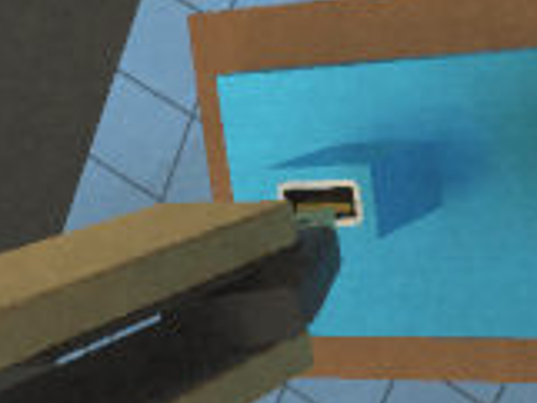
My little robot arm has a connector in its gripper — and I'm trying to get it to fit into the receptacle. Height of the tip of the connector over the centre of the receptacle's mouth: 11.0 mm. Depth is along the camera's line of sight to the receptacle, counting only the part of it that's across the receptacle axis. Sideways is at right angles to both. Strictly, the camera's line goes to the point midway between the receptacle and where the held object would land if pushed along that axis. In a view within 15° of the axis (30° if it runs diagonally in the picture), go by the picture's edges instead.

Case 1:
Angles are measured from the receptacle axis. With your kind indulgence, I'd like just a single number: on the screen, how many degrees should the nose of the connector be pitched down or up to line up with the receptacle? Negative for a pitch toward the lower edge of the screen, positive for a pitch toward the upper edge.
-12°
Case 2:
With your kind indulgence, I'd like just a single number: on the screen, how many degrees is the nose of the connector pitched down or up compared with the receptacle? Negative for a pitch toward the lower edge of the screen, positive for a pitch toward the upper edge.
+12°
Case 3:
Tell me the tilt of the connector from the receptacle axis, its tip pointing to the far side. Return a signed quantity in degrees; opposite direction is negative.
19
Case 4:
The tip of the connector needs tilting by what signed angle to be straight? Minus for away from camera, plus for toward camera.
+19°
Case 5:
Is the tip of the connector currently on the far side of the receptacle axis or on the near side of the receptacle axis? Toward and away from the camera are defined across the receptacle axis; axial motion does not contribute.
Near side
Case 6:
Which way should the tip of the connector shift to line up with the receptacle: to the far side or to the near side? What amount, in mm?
Far side, 2.3 mm
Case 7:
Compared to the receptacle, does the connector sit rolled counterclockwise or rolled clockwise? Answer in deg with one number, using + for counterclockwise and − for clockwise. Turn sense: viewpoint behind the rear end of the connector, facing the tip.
0
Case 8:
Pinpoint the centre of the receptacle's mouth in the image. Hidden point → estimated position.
[319, 203]
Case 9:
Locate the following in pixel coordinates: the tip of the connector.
[294, 227]
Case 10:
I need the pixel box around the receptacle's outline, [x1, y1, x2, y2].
[283, 186, 357, 220]
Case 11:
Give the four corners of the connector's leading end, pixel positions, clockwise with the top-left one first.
[250, 217], [333, 206], [338, 236], [255, 247]
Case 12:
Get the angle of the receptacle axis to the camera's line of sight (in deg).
36°
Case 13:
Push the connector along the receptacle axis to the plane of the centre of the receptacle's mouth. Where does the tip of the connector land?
[335, 209]
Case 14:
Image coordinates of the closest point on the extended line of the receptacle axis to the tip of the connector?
[277, 221]
